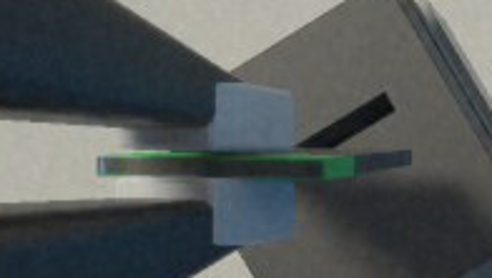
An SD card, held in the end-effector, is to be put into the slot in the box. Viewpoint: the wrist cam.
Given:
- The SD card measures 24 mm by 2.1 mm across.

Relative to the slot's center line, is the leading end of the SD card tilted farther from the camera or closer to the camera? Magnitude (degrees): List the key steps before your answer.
Leading end at (326, 156)
30 mm back along its center line: (217, 166)
If it were straight, that would be at (239, 152)
The difference has a component of 22.1 px farther from the camera
At about 9.72 px/mm, that's 22.1 / 9.72 = 2.3 mm
Its back end leans asin(2.3 / 30) = 4° that way, so its leading end points closer to the camera
=> 4° closer

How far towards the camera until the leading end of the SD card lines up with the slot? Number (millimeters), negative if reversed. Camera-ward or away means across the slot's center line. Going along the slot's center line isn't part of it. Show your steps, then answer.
Leading end at (326, 156), slot at (316, 145)
Gap along the axis ≈ 6.9 mm
Pushed straight in, it lands at (340, 156)
Its miss has a component of 24.5 px closer to the camera
Scale that way ≈ 6.84 px/mm
Offset = 24.5 / 6.84 = 3.6 mm
=> -3.6

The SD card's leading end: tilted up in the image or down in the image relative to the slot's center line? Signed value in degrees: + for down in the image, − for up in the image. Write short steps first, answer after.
Leading end at (326, 156)
30 mm back along its center line: (217, 166)
If it were straight, that would be at (239, 152)
The difference has a component of 15.7 px down in the image
At about 9.95 px/mm, that's 15.7 / 9.95 = 1.6 mm
Its back end leans asin(1.6 / 30) = 3° that way, so its leading end points up in the image
=> -3

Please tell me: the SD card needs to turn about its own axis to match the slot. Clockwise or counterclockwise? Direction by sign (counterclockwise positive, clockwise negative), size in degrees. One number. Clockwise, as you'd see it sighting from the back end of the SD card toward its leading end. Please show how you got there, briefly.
Across its leading end, its midline runs from (326, 148) to (326, 164)
Matched to the slot, that would run from (322, 149) to (330, 162)
So it's rolled about 31° clockwise
=> 31

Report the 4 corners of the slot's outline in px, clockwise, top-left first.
(237, 180), (384, 91), (396, 110), (248, 199)

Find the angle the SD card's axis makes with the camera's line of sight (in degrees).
21
